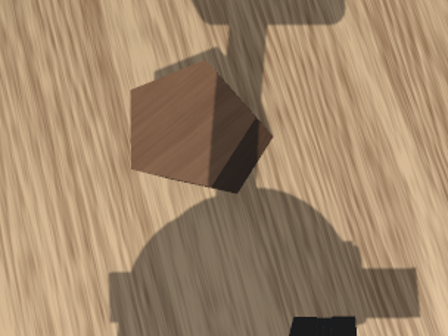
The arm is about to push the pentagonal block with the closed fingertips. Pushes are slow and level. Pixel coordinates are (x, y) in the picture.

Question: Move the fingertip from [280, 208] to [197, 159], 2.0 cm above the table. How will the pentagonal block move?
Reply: It slides, and turns clockwise by about 35° (seen from above).
